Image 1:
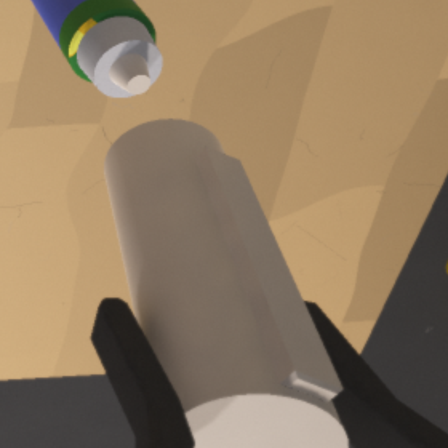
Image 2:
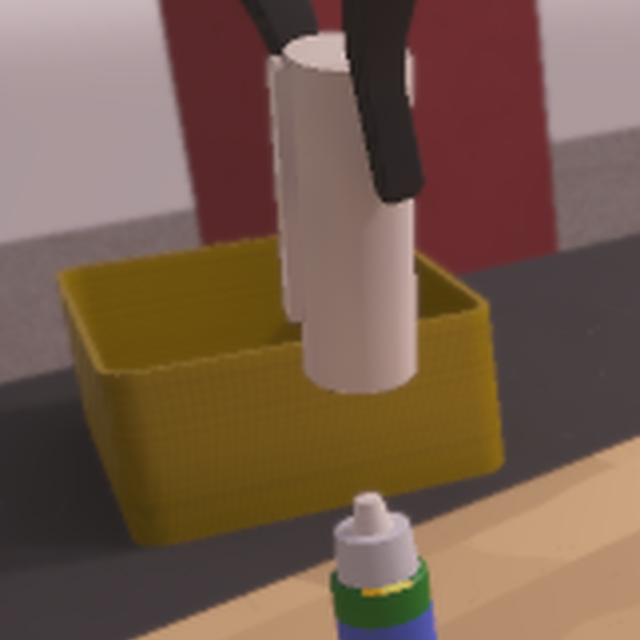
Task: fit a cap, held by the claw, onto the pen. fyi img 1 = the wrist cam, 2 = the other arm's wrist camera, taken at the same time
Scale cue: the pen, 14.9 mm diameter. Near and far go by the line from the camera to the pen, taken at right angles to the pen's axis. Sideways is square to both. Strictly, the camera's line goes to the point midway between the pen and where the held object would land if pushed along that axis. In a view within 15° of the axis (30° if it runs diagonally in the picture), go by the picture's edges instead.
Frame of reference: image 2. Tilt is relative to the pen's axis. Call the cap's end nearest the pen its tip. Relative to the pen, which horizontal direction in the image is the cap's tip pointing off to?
Left
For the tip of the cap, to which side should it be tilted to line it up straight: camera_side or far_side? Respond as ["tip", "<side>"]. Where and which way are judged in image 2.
["tip", "camera_side"]
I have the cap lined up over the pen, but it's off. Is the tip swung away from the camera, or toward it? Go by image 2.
Away from the camera.
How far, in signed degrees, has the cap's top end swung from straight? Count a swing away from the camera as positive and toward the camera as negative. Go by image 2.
-11°
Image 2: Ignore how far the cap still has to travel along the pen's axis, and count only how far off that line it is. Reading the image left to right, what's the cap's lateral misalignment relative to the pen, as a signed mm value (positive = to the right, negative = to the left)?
+1.9 mm
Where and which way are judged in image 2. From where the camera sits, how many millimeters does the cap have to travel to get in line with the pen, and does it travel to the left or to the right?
1.9 mm, to the left
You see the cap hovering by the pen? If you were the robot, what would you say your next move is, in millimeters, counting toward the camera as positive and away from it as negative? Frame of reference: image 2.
-5.9 mm
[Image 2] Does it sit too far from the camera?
No.
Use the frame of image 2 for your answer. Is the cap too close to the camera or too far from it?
Too close
